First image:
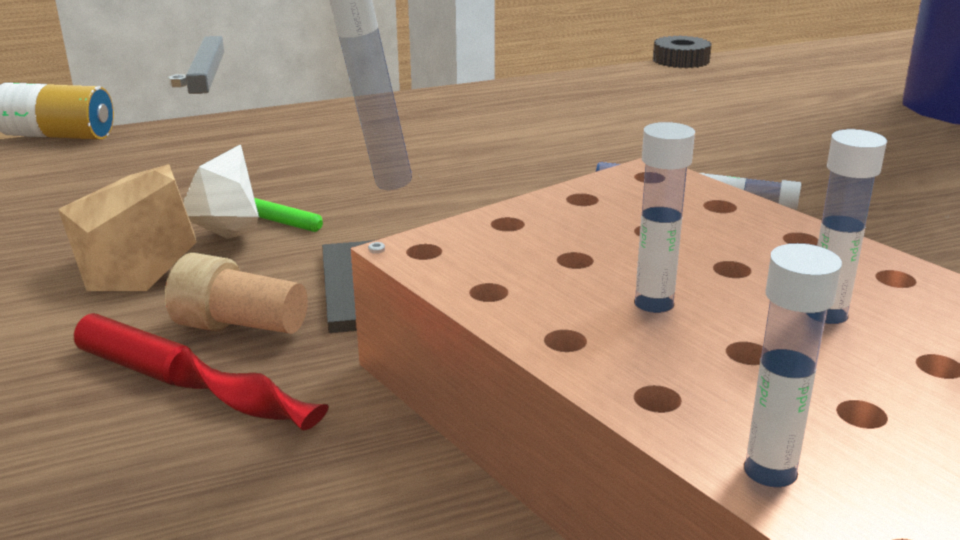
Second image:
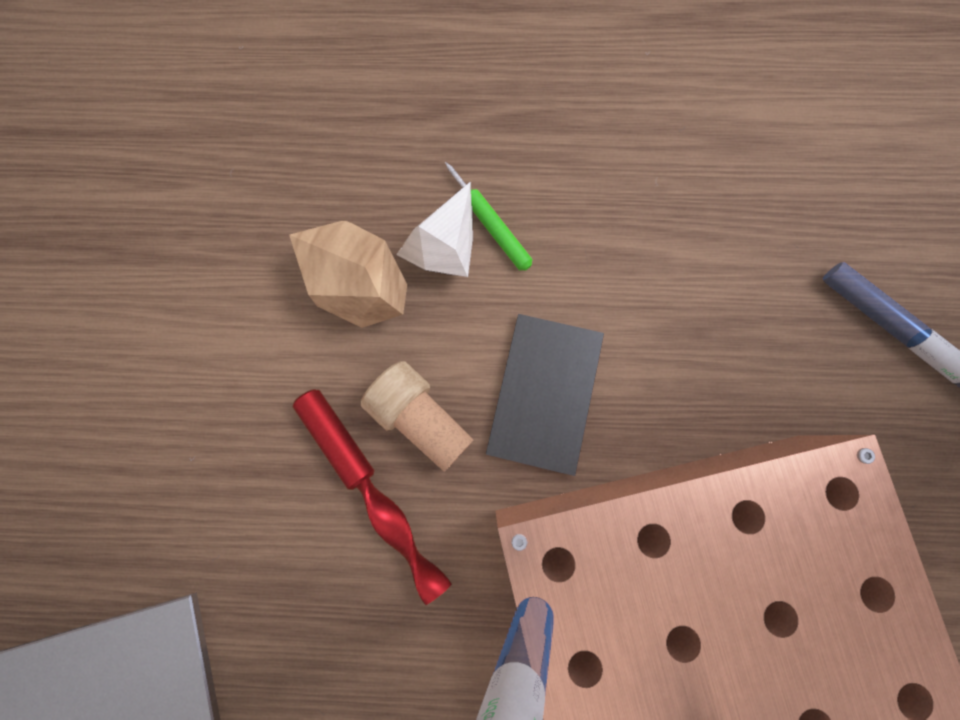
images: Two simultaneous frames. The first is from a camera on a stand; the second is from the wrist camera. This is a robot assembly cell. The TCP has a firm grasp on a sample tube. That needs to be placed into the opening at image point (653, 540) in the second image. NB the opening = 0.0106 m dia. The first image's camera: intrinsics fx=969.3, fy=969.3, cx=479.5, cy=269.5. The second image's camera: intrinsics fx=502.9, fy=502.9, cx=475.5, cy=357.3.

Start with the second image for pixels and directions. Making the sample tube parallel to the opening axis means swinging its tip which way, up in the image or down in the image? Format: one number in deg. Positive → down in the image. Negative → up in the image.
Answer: -1

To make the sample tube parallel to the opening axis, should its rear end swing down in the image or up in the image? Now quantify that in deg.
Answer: down, 1°

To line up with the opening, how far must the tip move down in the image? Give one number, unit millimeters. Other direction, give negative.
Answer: -14

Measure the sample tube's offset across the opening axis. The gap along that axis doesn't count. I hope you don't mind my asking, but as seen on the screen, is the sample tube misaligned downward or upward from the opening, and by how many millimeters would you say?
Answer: Downward, 14 mm

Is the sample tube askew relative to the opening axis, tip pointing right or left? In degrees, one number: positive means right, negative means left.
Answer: 10

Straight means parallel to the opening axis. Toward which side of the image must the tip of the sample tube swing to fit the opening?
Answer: Left
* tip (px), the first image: (394, 182)
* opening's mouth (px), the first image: (507, 224)
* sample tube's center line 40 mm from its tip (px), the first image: (359, 37)
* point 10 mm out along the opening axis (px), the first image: (507, 194)
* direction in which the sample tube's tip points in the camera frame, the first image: [0.17, 0.85, 0.51]
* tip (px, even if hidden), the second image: (534, 616)
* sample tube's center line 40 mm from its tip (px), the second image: (517, 688)
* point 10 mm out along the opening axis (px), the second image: (665, 547)
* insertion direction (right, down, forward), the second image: [0.02, 0.16, 0.99]
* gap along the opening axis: 26 mm
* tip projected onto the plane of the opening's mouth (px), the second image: (526, 587)
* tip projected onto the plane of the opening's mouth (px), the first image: (399, 267)

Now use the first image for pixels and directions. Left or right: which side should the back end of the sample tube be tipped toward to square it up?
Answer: Right
